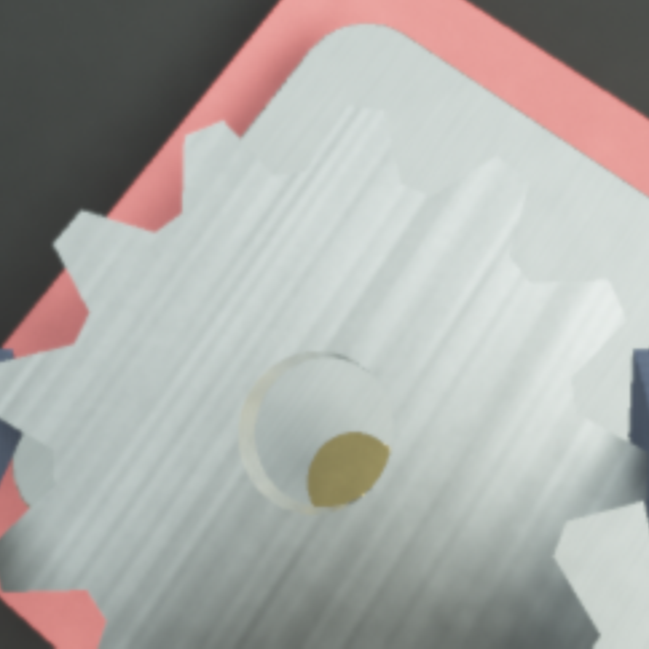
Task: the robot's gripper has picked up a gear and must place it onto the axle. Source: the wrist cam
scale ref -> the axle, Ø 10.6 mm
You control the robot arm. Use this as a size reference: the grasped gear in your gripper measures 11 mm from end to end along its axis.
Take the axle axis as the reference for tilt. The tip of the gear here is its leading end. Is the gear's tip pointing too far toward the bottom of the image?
No
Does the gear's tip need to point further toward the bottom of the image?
Yes
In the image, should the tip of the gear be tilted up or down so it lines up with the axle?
down
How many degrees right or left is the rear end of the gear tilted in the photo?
4° right.
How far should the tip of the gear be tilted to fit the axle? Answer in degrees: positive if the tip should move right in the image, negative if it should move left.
+4°
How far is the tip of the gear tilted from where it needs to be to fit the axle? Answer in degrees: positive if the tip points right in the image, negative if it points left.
-4°
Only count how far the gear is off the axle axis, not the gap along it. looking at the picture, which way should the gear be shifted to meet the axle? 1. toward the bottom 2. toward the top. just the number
1
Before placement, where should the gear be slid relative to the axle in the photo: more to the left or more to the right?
It should be slid more to the left.
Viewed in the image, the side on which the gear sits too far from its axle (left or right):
Right
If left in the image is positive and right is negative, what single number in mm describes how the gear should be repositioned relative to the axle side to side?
+1.7 mm
